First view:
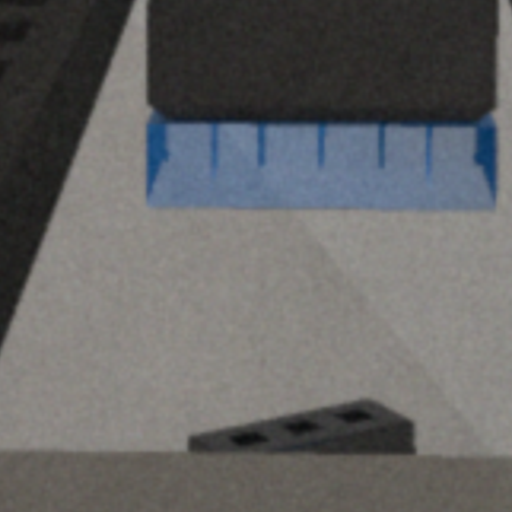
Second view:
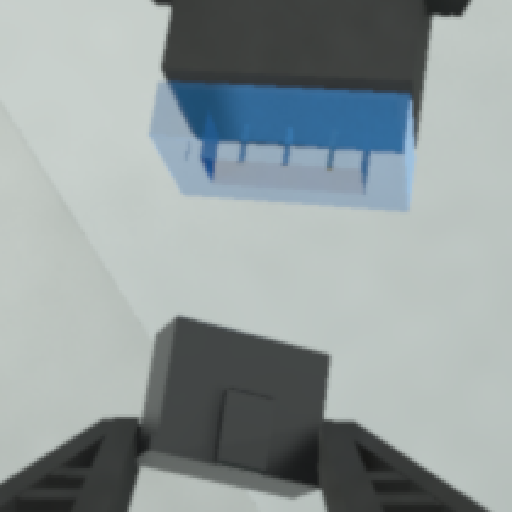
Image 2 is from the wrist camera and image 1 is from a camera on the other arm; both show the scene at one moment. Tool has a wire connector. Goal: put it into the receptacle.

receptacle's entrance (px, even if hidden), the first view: (321, 181)
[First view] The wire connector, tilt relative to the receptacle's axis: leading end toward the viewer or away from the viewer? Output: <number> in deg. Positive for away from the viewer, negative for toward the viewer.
+5
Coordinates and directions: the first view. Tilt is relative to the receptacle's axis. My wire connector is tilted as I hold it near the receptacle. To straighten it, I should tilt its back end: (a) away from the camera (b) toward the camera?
a
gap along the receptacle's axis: 24 mm
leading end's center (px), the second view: (243, 342)
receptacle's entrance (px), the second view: (283, 176)
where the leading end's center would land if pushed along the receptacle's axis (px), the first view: (304, 186)
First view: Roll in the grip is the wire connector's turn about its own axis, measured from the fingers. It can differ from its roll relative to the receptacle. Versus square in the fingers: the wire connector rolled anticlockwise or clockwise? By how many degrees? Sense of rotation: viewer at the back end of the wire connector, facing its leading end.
clockwise, 21°
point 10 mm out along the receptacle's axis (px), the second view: (272, 247)
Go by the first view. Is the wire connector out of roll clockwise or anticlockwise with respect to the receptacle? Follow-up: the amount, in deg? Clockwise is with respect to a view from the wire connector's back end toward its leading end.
clockwise, 30°
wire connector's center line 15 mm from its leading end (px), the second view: (227, 455)
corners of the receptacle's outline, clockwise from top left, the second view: (199, 158), (360, 168), (364, 194), (212, 183)
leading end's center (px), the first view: (302, 427)
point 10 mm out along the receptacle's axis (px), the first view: (320, 280)
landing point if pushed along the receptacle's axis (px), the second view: (268, 169)
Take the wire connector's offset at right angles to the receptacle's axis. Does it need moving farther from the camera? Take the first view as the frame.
Yes.
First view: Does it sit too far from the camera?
No.
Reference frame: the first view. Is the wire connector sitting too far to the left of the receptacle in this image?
Yes
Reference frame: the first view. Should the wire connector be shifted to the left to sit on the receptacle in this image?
No
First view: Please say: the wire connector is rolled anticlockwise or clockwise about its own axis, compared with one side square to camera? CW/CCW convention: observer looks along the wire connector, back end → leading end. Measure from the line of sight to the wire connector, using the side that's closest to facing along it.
clockwise
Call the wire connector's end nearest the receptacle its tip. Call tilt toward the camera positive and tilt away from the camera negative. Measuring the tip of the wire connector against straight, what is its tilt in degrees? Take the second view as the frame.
-5°
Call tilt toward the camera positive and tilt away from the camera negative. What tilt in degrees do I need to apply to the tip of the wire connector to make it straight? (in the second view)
+5°
